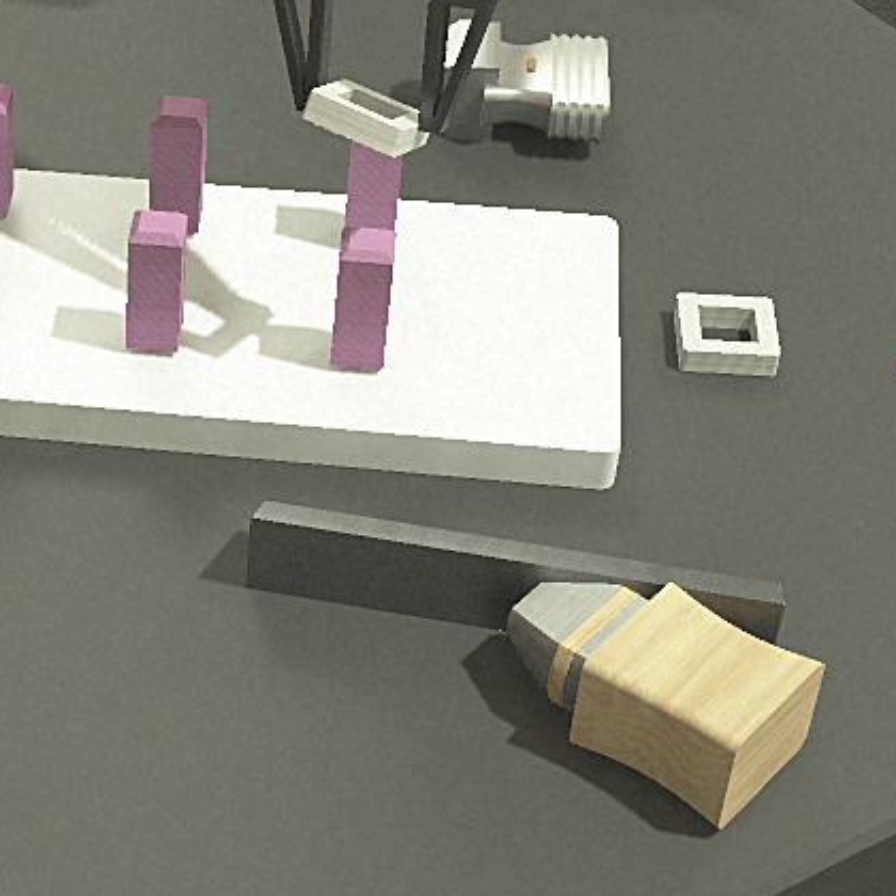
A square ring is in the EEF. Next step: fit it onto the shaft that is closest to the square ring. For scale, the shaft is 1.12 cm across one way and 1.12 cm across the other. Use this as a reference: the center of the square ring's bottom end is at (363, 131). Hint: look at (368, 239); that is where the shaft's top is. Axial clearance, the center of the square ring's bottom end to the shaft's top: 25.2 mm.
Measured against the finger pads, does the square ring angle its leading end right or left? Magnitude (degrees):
Left, 13.9°

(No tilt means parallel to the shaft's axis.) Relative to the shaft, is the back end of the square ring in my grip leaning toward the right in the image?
Yes

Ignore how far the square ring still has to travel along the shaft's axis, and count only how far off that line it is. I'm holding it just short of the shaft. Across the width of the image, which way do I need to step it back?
To the right.

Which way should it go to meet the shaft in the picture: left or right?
Right

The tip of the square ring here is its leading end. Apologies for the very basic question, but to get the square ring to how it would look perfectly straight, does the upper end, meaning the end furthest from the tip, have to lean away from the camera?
No

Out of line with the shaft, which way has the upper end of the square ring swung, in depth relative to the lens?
Away from the lens

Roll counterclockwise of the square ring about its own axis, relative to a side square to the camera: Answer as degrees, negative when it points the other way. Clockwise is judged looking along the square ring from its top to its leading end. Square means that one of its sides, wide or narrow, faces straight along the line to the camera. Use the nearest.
-15.3

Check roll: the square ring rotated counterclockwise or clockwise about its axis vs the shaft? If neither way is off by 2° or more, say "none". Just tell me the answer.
Clockwise
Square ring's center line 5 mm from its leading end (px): (372, 108)
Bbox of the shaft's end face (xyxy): [348, 226, 388, 251]
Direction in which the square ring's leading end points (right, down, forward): [-0.30, 0.86, 0.41]
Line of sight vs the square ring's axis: 76.6°
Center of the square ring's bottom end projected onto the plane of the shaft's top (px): (354, 235)
